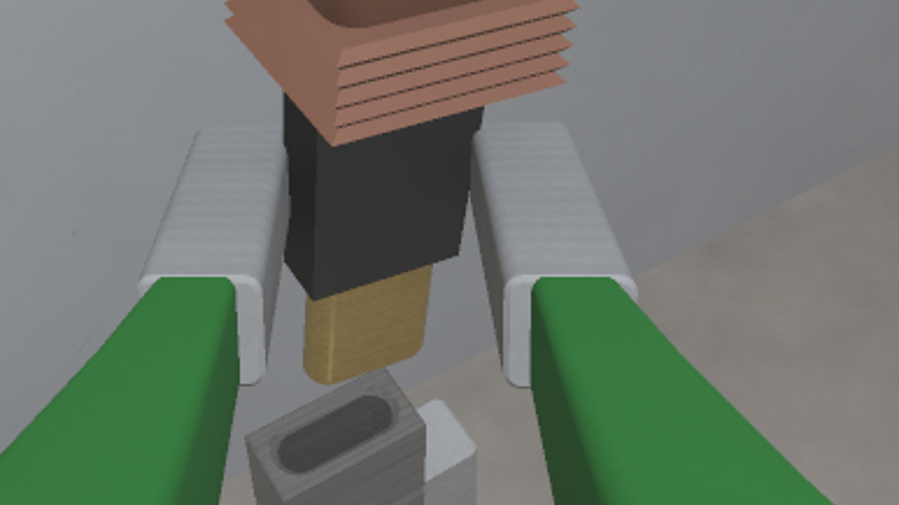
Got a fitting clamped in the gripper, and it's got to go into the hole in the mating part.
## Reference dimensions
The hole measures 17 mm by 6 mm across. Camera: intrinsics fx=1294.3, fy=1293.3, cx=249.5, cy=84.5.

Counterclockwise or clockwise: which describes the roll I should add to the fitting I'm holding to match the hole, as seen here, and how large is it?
Counterclockwise, 2°.
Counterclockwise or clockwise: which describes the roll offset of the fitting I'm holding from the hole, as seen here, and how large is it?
Clockwise, 2°.
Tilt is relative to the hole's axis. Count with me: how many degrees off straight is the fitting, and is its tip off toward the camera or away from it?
12 degrees, toward the camera.
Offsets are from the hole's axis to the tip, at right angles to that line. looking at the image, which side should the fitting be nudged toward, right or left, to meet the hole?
left
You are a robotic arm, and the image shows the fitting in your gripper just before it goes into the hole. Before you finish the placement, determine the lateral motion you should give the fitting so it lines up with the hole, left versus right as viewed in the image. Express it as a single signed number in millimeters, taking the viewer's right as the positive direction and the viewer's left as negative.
-4.1 mm
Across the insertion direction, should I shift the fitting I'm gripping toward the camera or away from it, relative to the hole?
I should shift it toward the camera.
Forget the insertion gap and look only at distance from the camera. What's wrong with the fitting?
Too far from the camera.
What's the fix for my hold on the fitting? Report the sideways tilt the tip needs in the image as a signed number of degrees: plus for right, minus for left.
5°
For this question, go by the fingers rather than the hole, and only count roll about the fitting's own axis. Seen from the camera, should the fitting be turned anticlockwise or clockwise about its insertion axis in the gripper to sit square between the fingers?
Clockwise
